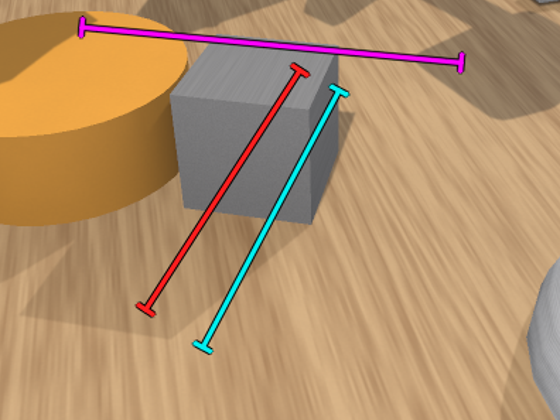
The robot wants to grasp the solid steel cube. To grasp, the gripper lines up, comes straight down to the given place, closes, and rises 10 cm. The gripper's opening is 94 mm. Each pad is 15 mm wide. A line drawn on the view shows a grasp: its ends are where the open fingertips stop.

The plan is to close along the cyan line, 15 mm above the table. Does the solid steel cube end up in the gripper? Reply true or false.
true
